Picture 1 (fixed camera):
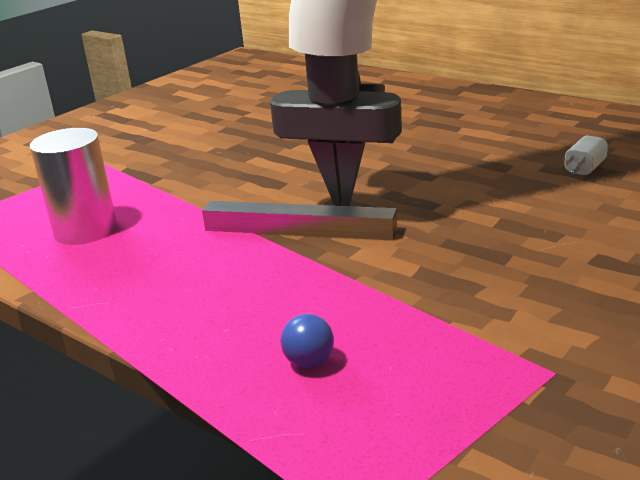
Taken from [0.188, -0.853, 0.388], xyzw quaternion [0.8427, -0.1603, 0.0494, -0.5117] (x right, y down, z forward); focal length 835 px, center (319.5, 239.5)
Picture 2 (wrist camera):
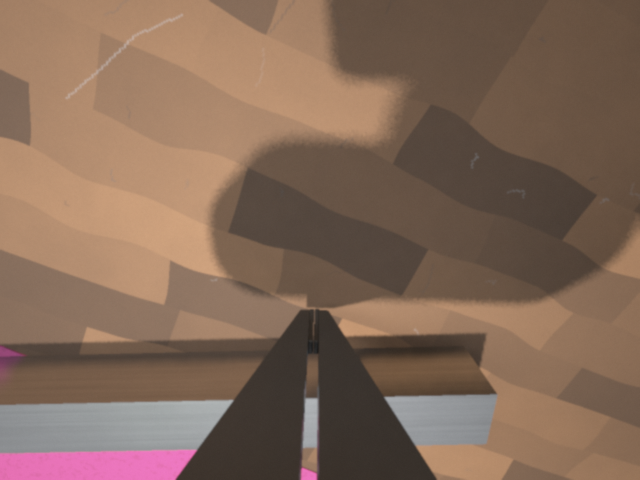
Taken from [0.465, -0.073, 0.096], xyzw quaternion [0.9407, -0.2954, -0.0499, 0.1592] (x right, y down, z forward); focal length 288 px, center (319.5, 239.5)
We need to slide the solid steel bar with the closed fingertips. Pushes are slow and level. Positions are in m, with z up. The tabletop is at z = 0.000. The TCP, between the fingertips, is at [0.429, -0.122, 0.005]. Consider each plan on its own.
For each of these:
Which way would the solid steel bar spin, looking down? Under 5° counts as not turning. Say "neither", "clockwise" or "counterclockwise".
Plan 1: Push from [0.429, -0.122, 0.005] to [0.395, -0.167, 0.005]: clockwise
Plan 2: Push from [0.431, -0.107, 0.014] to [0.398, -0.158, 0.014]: clockwise
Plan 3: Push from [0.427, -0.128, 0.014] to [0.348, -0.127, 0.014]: neither
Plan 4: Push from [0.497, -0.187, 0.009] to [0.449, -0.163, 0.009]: neither
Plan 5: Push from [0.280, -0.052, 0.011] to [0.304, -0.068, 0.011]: neither
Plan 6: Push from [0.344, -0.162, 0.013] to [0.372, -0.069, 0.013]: clockwise
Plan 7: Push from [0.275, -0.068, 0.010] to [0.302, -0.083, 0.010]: neither
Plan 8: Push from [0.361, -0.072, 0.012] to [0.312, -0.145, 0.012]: counterclockwise
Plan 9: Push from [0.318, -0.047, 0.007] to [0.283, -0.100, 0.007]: counterclockwise
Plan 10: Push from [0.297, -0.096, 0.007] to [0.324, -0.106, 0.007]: neither
